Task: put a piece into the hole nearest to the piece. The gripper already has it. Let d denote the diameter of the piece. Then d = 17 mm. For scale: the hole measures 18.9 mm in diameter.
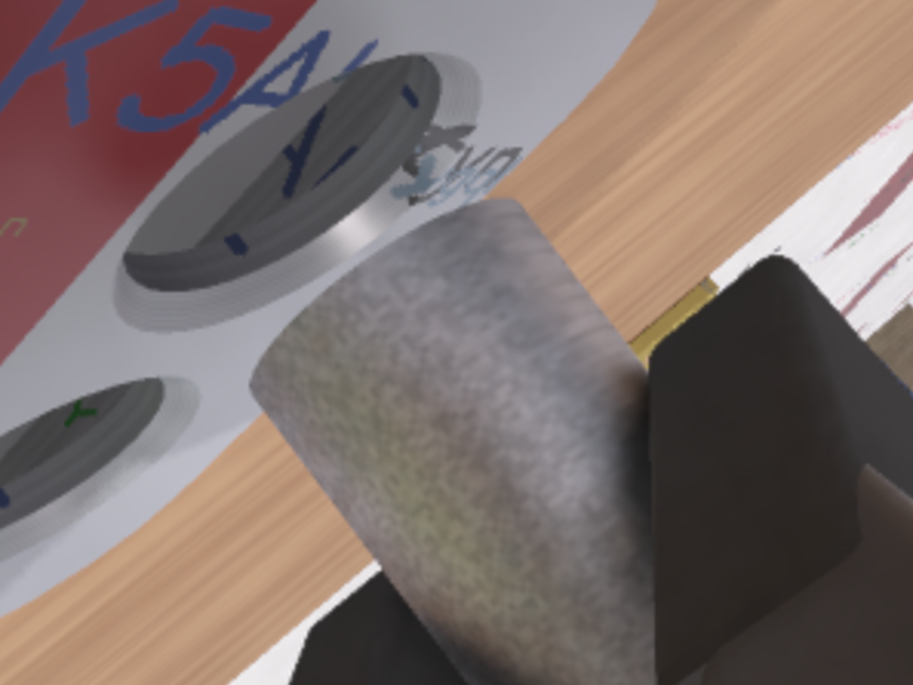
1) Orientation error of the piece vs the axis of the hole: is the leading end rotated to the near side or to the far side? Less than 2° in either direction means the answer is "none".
none
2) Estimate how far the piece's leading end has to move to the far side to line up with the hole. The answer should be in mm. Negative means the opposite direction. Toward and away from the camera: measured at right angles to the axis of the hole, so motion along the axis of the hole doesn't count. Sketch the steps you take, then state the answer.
Leading end at (391, 303), hole at (308, 201)
Gap along the axis ≈ 6.7 mm
Pushed straight in, it lands at (315, 202)
Its miss has a component of 4.3 px to the far side
Scale that way ≈ 7.28 px/mm
Offset = 4.3 / 7.28 = 0.6 mm
Final answer: -0.6
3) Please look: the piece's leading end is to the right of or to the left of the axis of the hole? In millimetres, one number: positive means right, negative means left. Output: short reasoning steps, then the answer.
Leading end at (391, 303), hole at (308, 201)
Gap along the axis ≈ 6.7 mm
Pushed straight in, it lands at (315, 202)
Its miss has a component of 5.0 px right
Scale that way ≈ 19.36 px/mm
Offset = 5.0 / 19.36 = 0.3 mm
Final answer: 0.3
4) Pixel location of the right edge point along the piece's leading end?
(523, 209)
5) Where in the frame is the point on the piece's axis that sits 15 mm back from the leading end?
(565, 533)
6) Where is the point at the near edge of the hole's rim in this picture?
(259, 137)
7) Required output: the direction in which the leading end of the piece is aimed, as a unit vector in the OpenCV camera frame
[-0.60, -0.80, 0.03]
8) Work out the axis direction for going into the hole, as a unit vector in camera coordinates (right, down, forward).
[-0.60, -0.80, 0.03]
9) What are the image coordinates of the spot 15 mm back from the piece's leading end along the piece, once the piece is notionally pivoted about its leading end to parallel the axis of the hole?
(565, 533)
